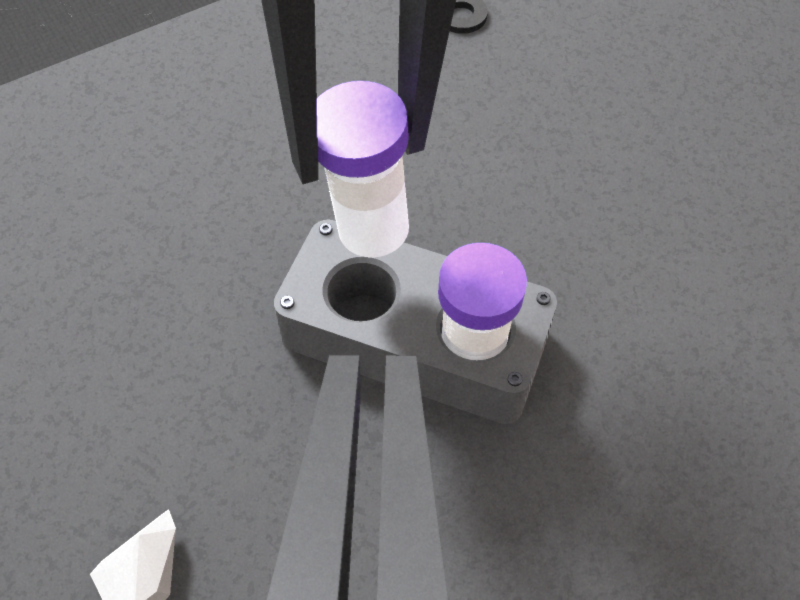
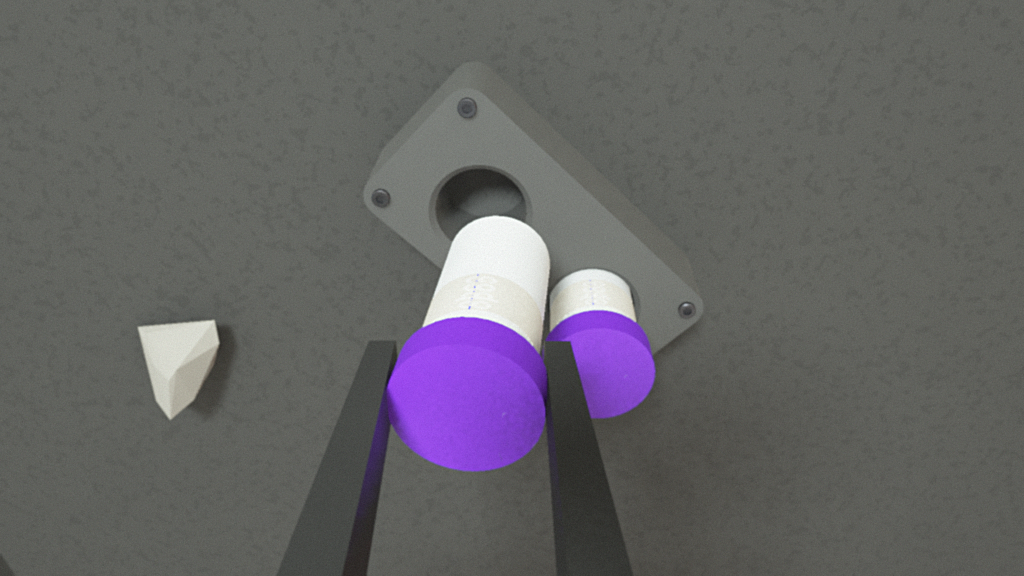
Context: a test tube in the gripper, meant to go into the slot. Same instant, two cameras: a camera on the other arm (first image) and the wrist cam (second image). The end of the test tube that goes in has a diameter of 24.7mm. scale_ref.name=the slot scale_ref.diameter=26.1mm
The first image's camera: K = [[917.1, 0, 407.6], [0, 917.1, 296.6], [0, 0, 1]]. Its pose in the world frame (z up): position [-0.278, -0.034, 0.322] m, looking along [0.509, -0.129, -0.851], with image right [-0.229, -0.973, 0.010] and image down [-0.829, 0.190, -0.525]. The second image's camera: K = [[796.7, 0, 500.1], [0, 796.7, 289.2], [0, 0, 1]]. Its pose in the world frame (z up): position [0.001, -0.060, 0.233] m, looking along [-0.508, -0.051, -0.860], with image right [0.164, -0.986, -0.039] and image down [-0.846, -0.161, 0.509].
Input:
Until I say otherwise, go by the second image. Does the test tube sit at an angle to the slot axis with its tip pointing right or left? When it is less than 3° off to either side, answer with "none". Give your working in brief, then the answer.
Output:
Tip at x=499, y=260
50 mm back along its center line: x=470, y=384
If it were straight, that would be at x=489, y=384
The difference has a component of 18.3 px left
At about 5.21 px/mm, that's 18.3 / 5.21 = 3.5 mm
Its rear end leans asin(3.5 / 50) = 4° that way, so its tip points right
Final answer: right

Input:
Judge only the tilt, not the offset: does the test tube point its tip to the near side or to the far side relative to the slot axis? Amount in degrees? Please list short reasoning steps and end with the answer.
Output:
If it were straight, the test tube would be seen about 29° from end-on
It's seen about 29° from end-on
Its rear end leans 29 - 29 = 0°
Final answer: 0°

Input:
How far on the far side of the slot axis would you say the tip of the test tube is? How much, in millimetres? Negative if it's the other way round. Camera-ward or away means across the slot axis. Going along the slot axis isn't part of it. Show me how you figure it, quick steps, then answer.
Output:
The second image: tip at x=499, y=260, slot at x=480, y=213
The first image: tip at x=373, y=229, slot at x=361, y=289
Let g be the gap along the axis, d the offset away from the second image's camera, and s the offset to the right in the second image
s ≈ 6.4 mm
In the second image it looks 10.5 mm out along the axis: 0.43 g + 0.9 d - 0.03 s = 10.5
In the first image it looks 20.6 mm out along the axis: 0.53 g - 0.83 d + 0.18 s = 20.6
Solving: g = 31.6 mm, d = -3.2 mm
Final answer: -3.2

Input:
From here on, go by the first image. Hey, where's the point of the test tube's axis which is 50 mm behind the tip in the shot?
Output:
x=359, y=136

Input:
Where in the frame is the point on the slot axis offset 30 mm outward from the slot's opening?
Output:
x=358, y=243

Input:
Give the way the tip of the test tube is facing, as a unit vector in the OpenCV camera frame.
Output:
[0.05, 0.50, 0.86]

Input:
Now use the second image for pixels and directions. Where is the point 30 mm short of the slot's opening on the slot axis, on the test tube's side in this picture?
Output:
x=473, y=265

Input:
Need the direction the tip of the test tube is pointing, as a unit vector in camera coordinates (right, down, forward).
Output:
[0.11, -0.51, 0.85]

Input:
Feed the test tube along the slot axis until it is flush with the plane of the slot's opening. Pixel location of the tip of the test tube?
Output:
x=504, y=206

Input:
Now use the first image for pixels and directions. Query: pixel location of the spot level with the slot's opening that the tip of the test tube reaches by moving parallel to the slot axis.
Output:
x=375, y=278
